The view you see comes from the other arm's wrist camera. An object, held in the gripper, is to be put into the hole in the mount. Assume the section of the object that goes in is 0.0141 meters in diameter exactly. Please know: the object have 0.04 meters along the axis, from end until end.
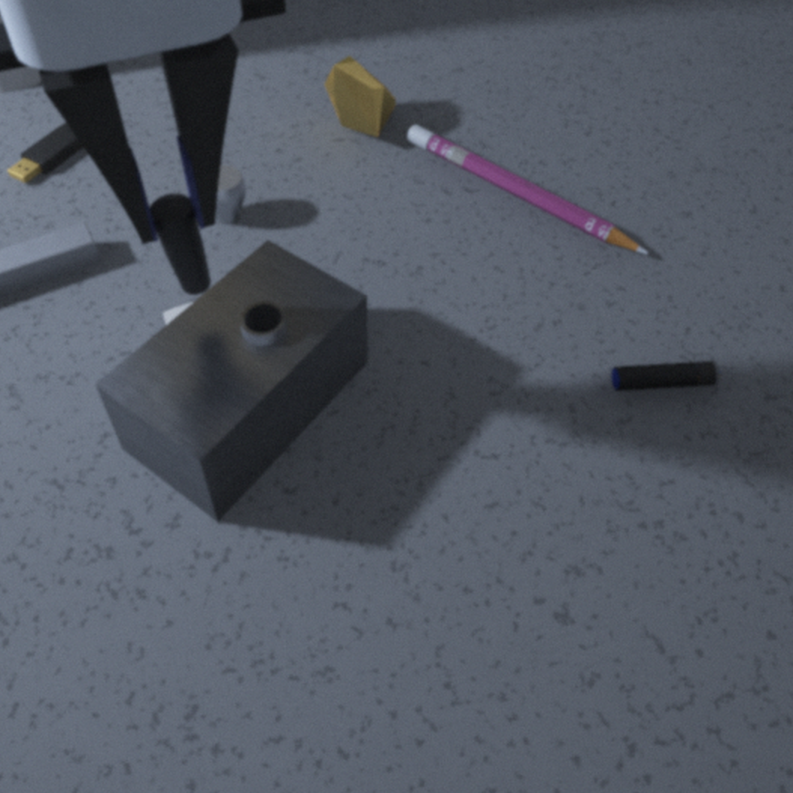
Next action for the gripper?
Tilt the object's top 4° to the right, pivoting on its tip. Shift the object 22.1 mm to the right and 13.0 mm toward the viewer. Then guide it straight in.
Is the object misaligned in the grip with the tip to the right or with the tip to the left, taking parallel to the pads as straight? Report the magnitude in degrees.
right, 4°
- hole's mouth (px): [262, 318]
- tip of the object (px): [196, 283]
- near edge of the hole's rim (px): [266, 332]
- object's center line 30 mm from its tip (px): [177, 228]
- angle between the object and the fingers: 4°
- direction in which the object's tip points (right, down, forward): [0.05, 0.67, 0.74]
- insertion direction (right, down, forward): [-0.01, 0.69, 0.73]
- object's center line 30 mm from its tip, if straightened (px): [183, 226]
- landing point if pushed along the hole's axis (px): [201, 304]
